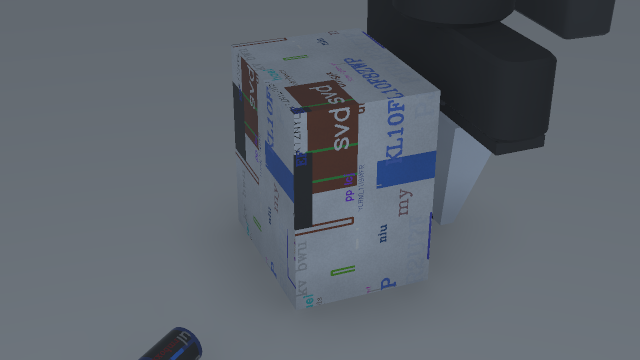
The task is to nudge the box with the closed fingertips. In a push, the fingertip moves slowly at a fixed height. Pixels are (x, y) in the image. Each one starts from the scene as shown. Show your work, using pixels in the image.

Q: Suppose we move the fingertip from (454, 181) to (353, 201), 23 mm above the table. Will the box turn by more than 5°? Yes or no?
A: Center of mass: (329, 162)
The line of the push goes through the center of mass.
That leaves almost no lever to turn it.
Answer: No

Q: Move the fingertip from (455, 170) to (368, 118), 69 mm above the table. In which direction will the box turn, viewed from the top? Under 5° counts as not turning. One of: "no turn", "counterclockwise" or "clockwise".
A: Center of mass: (329, 162)
Looking along the push, its line passes 13 mm right of the center of mass.
Pushing on the right turns it counterclockwise.
Answer: counterclockwise
